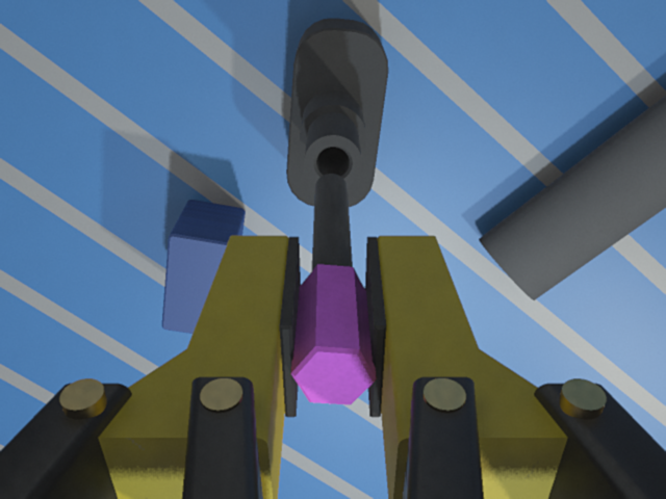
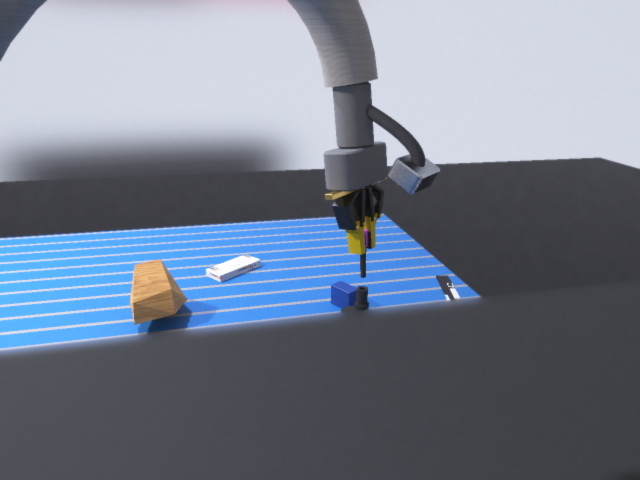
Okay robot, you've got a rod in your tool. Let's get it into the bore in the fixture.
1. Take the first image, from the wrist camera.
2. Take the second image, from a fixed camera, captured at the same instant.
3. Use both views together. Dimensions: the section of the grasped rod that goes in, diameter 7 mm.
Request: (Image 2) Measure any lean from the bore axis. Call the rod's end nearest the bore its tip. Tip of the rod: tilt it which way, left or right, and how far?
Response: 3° to the left
